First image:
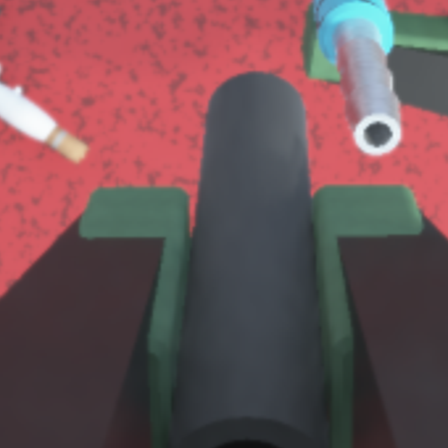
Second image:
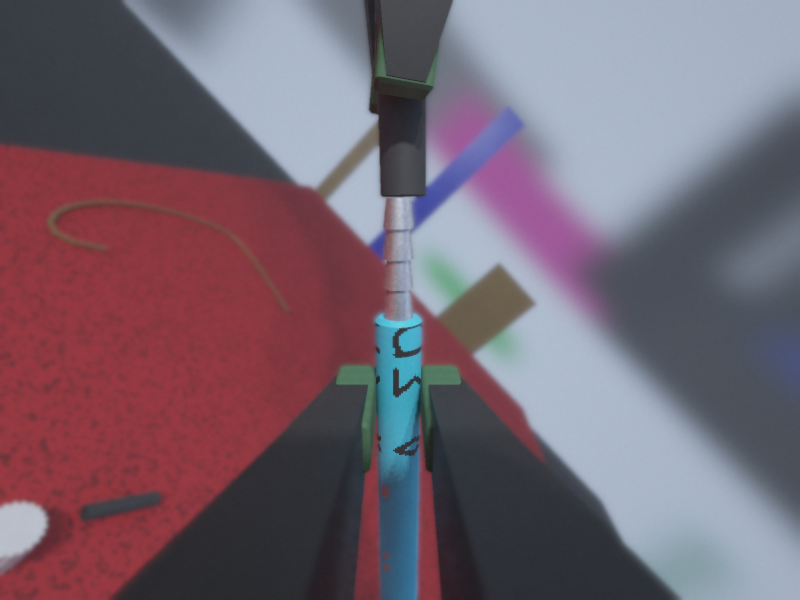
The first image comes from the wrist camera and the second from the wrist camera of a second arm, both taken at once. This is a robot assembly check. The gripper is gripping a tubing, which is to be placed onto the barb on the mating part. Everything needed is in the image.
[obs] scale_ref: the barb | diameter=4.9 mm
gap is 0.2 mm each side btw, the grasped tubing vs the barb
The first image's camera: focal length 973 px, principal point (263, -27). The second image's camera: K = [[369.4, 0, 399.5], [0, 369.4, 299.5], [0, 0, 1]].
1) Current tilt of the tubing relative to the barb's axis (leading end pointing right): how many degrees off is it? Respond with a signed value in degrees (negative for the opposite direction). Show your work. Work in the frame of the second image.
Leading end at (403, 196)
10 mm back along its center line: (402, 136)
If it were straight, that would be at (403, 136)
The difference has a component of 0.9 px left
At about 5.86 px/mm, that's 0.9 / 5.86 = 0.2 mm
Its tail end leans asin(0.2 / 10) = 1° that way, so its leading end points right
So: 1

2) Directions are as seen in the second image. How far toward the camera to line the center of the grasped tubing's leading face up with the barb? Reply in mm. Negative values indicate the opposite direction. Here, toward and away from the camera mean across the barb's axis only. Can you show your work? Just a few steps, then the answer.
The second image: leading end at (403, 196), barb at (398, 198)
The first image: leading end at (256, 113), barb at (377, 134)
Let g be the gap along the axis, d the offset away from the second image's camera, and s the offset to the right in the second image
s ≈ 0.8 mm
In the second image it looks 0.2 mm out along the axis: 1.0 g = 0.2
In the first image it looks -9.4 mm across the axis (right is positive): -0.93 d + 0.36 s = -9.4
Solving: g = 0.2 mm, d = 10.4 mm
So: 10.4

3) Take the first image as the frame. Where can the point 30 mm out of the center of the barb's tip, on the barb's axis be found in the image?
(440, 416)

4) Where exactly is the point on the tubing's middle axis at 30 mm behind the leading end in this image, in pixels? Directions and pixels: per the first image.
(249, 396)

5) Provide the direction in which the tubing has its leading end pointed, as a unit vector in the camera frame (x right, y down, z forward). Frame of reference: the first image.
[0.00, -0.38, 0.93]

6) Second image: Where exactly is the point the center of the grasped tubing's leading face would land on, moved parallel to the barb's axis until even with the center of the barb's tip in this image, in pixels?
(403, 198)

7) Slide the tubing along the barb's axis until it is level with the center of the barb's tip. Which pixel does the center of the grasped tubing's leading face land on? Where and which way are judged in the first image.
(256, 112)
